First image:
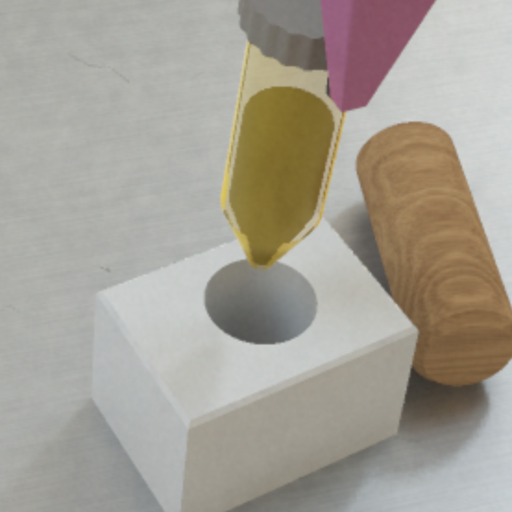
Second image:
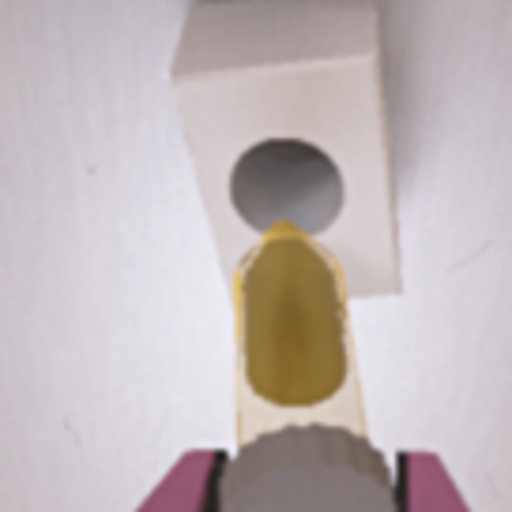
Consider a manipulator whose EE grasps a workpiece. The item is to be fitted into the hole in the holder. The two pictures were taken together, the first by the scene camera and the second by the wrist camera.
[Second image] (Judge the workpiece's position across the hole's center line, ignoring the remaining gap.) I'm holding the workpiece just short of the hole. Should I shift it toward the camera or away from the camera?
I should shift it toward the camera.
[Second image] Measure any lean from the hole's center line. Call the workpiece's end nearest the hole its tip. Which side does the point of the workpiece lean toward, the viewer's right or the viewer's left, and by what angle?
The viewer's left, 5°
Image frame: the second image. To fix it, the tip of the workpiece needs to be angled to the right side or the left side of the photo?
It needs to be angled to the right side.
